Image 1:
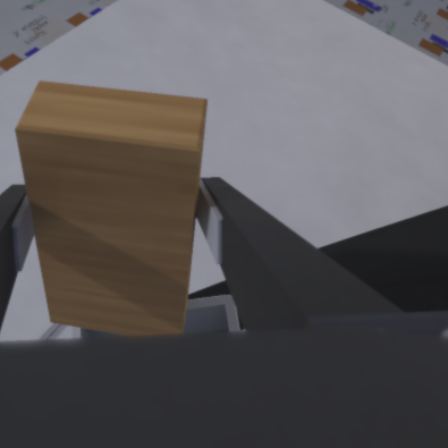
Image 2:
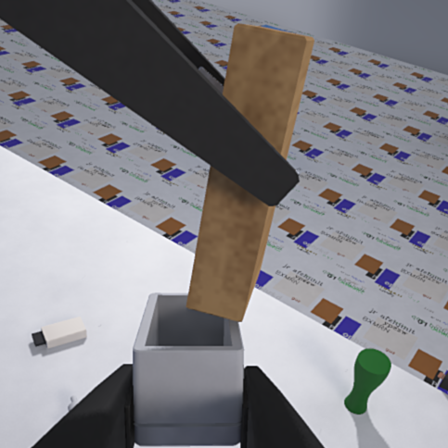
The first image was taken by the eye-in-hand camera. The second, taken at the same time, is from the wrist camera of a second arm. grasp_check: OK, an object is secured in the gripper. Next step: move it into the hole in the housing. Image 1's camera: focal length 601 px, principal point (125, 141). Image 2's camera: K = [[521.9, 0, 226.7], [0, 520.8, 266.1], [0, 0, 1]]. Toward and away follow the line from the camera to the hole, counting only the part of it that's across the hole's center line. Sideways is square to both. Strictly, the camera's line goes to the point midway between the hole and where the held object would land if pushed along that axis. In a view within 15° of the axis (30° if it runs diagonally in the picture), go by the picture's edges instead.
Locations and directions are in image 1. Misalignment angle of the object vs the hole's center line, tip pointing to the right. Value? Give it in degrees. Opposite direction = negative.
-14
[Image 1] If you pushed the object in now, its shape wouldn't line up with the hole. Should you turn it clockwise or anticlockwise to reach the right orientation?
Turn it anticlockwise.
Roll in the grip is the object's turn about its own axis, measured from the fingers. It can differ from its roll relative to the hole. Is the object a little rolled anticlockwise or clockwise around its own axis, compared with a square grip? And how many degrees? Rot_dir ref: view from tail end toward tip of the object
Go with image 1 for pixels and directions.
13° clockwise
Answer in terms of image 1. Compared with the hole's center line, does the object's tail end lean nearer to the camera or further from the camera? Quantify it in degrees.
3° further
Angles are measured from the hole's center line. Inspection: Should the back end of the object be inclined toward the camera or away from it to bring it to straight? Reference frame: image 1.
The back end should be inclined 3° toward the camera.
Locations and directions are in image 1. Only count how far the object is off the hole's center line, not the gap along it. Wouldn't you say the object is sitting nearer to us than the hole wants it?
No
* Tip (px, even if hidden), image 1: (120, 309)
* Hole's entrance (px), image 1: (154, 352)
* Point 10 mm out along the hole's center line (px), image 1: (148, 339)
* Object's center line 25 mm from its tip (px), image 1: (118, 254)
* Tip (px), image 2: (226, 287)
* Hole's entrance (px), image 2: (190, 317)
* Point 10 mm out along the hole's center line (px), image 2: (190, 284)
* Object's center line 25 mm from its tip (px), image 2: (242, 210)
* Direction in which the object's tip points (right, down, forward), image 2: [-0.18, 0.89, 0.43]
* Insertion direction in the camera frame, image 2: [-0.02, 0.97, 0.25]
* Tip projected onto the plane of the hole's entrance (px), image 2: (226, 308)
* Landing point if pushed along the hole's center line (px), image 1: (125, 318)
